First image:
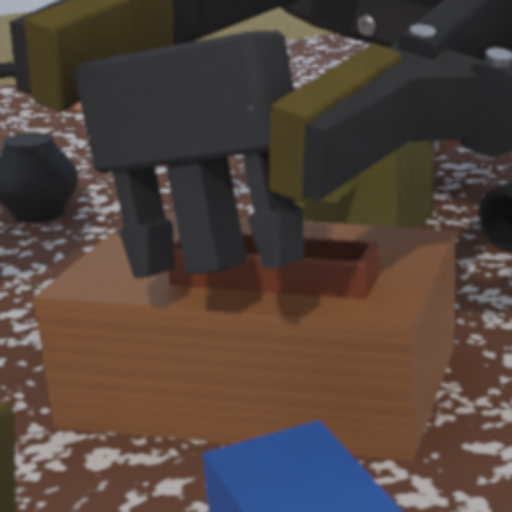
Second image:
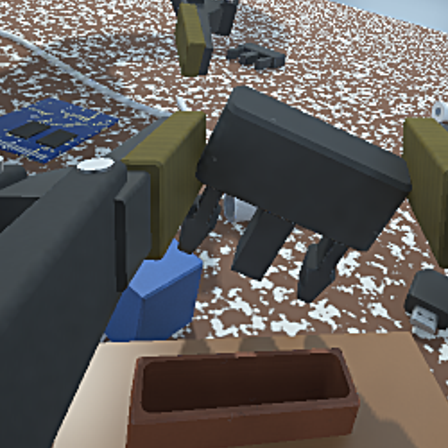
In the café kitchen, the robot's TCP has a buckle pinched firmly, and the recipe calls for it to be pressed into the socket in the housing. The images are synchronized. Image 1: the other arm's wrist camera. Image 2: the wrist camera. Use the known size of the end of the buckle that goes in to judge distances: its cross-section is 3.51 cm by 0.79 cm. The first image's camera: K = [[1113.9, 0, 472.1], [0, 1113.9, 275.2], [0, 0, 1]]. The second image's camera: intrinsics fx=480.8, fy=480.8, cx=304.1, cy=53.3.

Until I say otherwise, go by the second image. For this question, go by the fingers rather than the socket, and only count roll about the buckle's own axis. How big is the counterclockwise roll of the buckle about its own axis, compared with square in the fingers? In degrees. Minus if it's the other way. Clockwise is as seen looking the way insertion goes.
-4

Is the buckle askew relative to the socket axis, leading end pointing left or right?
Left

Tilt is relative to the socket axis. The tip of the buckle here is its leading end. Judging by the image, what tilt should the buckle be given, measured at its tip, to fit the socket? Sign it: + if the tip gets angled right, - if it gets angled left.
14°

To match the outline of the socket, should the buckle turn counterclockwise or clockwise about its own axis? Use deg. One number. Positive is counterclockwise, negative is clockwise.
+16

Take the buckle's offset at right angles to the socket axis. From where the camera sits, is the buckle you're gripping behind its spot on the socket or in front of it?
Behind

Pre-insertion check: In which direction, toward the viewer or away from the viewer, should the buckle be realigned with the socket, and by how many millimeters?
Toward the viewer, 23 mm

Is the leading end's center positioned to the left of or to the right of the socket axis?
Left

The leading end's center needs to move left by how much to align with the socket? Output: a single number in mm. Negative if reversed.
-5

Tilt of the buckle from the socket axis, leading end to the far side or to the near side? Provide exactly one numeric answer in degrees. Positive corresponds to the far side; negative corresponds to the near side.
+8

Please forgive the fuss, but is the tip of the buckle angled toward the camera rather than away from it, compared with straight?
No

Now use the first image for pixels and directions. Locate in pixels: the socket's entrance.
(273, 245)

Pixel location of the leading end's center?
(217, 268)

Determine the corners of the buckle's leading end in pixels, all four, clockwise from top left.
(132, 278), (162, 269), (306, 258), (279, 268)

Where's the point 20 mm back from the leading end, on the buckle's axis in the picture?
(195, 153)

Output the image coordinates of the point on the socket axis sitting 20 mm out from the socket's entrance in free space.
(266, 146)

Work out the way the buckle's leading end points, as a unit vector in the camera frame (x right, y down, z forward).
[0.15, 0.97, 0.17]

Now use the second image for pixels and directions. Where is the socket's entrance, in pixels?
(249, 379)

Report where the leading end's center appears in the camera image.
(247, 263)

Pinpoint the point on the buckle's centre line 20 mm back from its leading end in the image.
(285, 199)

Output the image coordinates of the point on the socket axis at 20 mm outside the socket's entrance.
(271, 285)

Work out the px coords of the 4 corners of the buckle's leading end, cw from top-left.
(187, 222), (312, 275), (310, 305), (176, 249)

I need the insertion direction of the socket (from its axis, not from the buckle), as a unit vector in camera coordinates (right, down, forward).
[-0.21, 0.95, 0.24]

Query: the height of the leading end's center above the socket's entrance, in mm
5 mm

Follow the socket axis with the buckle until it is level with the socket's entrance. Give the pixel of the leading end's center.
(243, 282)

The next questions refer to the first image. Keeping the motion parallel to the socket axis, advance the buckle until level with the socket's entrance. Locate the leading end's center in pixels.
(219, 295)
